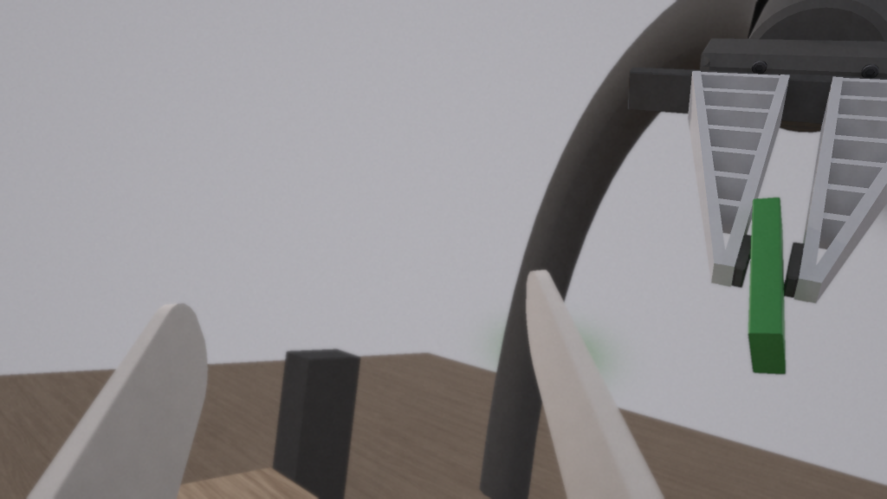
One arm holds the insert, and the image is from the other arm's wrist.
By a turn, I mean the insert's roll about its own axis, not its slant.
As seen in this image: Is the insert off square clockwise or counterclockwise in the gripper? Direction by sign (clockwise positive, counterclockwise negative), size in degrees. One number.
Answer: -11

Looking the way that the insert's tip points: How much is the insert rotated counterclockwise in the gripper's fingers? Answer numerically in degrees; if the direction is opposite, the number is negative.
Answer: -11
